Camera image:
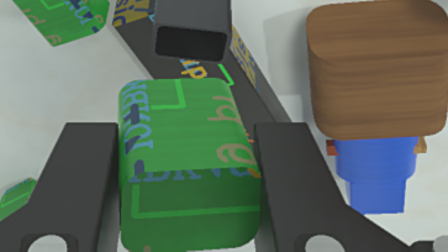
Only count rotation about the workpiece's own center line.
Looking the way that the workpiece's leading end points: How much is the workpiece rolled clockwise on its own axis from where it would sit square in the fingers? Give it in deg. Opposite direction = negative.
3
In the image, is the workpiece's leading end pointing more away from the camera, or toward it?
Away
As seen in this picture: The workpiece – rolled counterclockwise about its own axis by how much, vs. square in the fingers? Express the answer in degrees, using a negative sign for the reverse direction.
-3
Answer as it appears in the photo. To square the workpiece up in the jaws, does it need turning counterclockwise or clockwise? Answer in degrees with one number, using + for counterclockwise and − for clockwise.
3
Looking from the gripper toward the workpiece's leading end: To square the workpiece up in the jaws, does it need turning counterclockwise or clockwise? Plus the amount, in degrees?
Counterclockwise, 3 degrees
